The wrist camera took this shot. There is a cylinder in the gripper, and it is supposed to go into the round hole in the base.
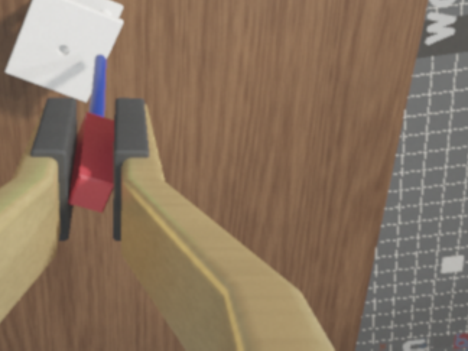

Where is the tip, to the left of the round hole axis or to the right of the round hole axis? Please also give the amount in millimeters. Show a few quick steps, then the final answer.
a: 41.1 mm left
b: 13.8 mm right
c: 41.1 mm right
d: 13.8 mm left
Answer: Tip at (100, 59), round hole at (63, 50)
Gap along the axis ≈ 5.1 mm
Pushed straight in, it lands at (100, 53)
Its miss has a component of 37.1 px to the right
Scale that way ≈ 2.69 px/mm
Offset = 37.1 / 2.69 = 13.8 mm
=> b
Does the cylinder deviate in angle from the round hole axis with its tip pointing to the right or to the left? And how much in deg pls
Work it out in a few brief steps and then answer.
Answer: Tip at (100, 59)
50 mm back along its center line: (94, 143)
If it were straight, that would be at (91, 144)
The difference has a component of 3.2 px to the right
At about 3.95 px/mm, that's 3.2 / 3.95 = 0.8 mm
Its tail end leans asin(0.8 / 50) = 1° that way, so its tip points to the left
=> 1° left
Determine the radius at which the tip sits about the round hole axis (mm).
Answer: 13.9
